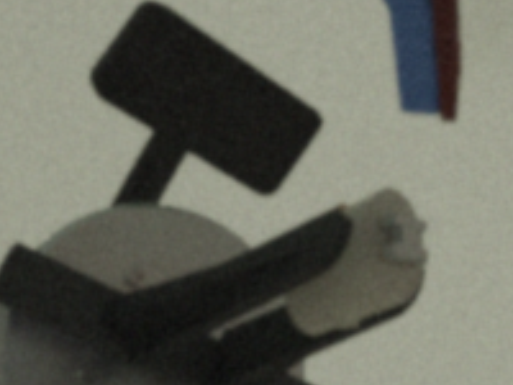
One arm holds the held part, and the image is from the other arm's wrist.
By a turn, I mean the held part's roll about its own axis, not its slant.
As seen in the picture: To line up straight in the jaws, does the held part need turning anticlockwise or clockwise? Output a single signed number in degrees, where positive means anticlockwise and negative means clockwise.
-19.1
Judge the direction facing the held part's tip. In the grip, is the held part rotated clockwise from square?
No
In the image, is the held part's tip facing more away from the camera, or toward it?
Toward
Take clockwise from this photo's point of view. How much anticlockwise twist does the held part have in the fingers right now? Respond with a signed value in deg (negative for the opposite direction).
19.1
